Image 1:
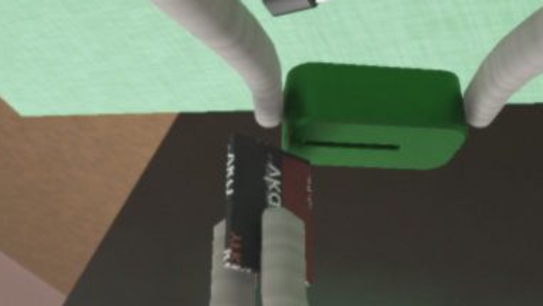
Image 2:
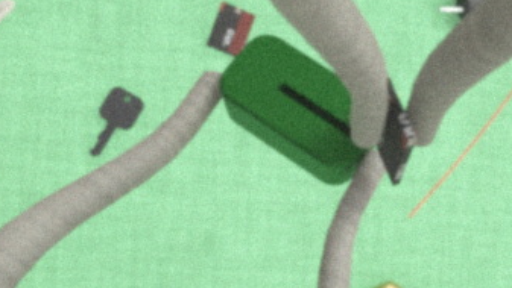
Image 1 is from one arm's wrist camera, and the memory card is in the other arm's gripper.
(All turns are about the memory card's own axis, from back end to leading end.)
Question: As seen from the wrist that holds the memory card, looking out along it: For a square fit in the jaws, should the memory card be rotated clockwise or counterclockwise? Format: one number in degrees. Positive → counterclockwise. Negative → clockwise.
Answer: -20
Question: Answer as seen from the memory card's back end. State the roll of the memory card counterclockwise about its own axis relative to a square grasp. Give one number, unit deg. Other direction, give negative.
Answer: 20
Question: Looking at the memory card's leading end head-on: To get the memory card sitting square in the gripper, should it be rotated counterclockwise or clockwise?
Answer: Counterclockwise
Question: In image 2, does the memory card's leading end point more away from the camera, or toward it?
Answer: Away
